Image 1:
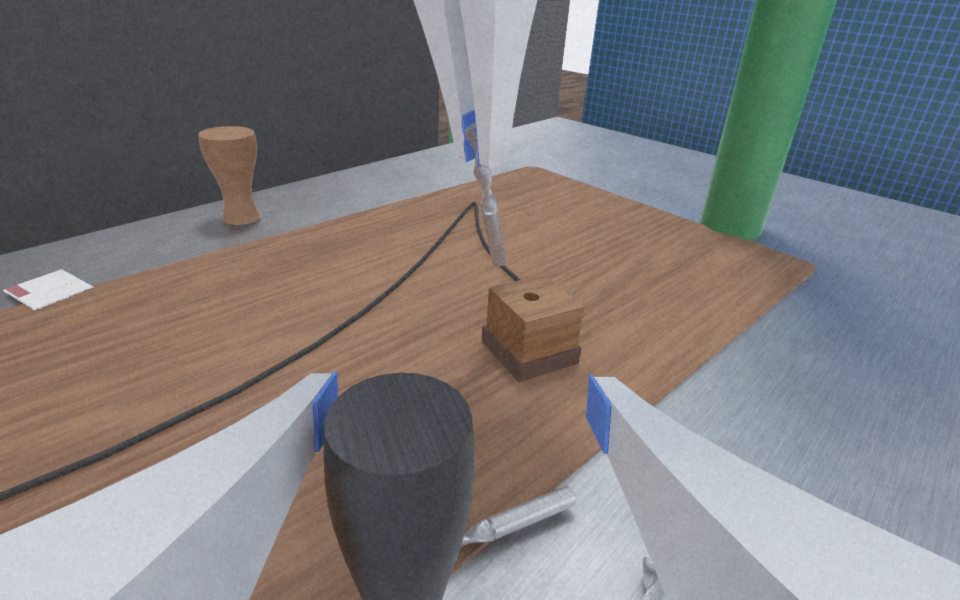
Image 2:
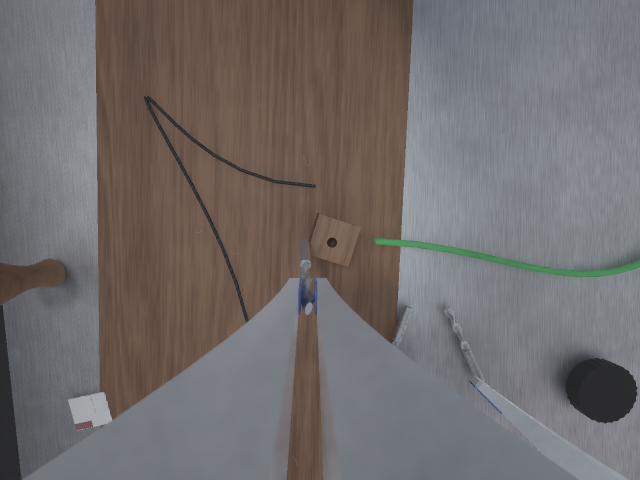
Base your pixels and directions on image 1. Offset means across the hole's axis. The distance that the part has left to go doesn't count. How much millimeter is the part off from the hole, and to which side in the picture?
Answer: 16.4 mm to the left

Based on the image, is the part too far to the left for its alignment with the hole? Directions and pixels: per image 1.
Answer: Yes

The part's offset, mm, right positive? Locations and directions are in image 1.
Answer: -16.4 mm

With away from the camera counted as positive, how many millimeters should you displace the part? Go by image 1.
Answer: -13.6 mm

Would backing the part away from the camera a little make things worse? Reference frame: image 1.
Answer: Yes

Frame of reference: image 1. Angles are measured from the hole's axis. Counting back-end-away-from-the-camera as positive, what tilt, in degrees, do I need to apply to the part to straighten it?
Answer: 18 degrees

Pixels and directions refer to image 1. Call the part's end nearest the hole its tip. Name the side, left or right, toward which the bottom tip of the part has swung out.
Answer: right
